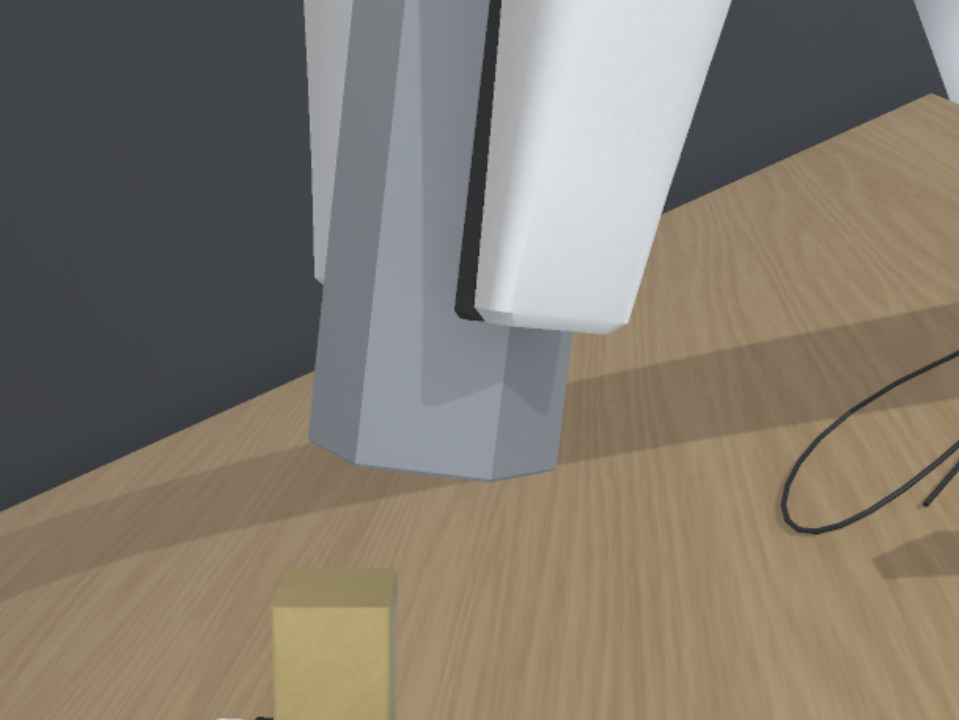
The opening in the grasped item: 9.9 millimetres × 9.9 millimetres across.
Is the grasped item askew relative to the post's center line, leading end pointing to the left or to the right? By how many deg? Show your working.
Leading end at [431, 456]
30 mm back along its center line: [475, 77]
If it were straight, that would be at [433, 71]
The difference has a component of 43.5 px to the right
At about 13.06 px/mm, that's 43.5 / 13.06 = 3.3 mm
Its back end leans asin(3.3 / 30) = 6° that way, so its leading end points to the left
=> 6° left
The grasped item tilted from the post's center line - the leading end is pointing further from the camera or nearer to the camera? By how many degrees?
4° nearer
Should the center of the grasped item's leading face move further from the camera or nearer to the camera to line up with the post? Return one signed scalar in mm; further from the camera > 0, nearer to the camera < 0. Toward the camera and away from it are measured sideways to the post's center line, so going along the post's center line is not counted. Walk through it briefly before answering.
Leading end at [431, 456], post at [336, 586]
Gap along the axis ≈ 11.9 mm
Pushed straight on, it lands at [431, 597]
Its miss has a component of 13.1 px nearer to the camera
Scale that way ≈ 4.26 px/mm
Offset = 13.1 / 4.26 = 3.1 mm
=> 3.1
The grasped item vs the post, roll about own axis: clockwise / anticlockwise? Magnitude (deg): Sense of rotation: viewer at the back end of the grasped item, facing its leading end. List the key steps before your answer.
Across its leading end, its midline runs from [346, 438] to [524, 477]
Matched to the post, that would run from [323, 444] to [538, 468]
So it's rolled about 32° clockwise
=> 32° clockwise
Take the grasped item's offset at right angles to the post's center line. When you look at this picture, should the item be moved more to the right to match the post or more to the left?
left
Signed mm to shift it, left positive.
7.8 mm
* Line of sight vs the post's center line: 70°
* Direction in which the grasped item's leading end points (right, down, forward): [-0.12, 0.99, 0.10]
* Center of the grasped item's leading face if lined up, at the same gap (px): [334, 448]
